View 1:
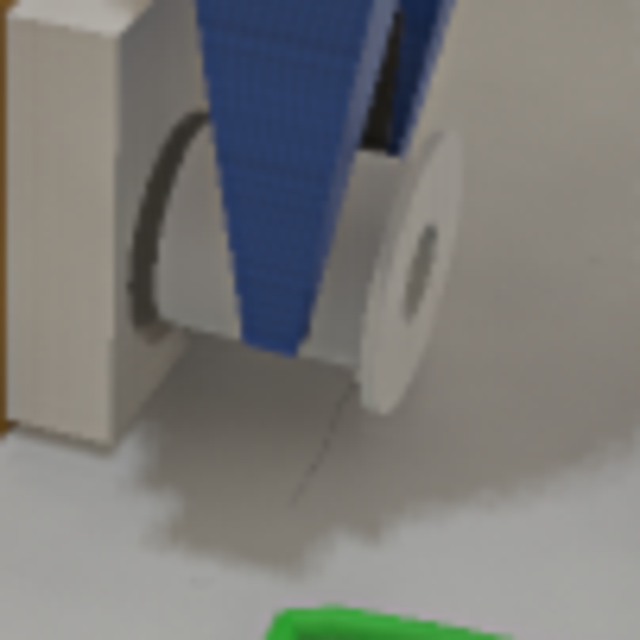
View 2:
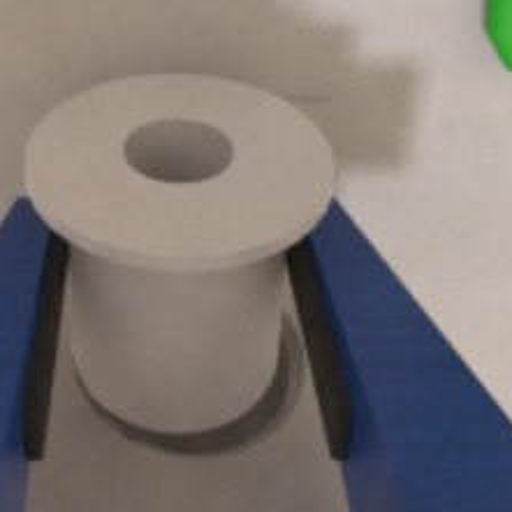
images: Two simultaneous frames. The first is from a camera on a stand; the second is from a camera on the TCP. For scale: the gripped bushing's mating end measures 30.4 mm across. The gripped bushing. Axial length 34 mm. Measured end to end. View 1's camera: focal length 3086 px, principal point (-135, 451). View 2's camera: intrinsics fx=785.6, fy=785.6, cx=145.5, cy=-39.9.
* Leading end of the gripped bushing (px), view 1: (193, 220)
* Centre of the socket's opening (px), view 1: (175, 227)
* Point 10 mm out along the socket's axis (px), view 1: (240, 242)
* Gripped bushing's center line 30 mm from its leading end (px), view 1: (394, 267)
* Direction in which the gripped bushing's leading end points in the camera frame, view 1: [-0.91, -0.25, 0.34]
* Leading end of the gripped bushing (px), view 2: (175, 339)
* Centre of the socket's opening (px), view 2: (188, 346)
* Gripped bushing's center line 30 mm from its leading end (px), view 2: (177, 171)
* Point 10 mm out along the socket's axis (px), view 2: (192, 296)
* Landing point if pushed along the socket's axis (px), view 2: (174, 348)
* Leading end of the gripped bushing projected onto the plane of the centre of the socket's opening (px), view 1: (181, 218)
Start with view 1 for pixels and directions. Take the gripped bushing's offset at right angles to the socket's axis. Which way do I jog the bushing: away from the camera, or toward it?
toward
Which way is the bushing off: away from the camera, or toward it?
away
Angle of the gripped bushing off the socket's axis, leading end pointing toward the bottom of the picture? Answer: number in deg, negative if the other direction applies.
-1
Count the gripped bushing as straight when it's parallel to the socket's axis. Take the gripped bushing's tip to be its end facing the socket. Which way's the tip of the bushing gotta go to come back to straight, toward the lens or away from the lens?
Away
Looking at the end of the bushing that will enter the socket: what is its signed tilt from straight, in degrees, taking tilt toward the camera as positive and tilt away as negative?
3°
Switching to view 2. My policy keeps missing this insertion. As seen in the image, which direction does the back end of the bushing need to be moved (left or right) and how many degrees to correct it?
Right, 2 degrees
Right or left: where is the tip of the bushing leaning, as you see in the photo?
right
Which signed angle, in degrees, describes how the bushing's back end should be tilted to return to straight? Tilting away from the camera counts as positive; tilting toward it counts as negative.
-2°
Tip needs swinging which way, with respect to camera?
Away from the camera.
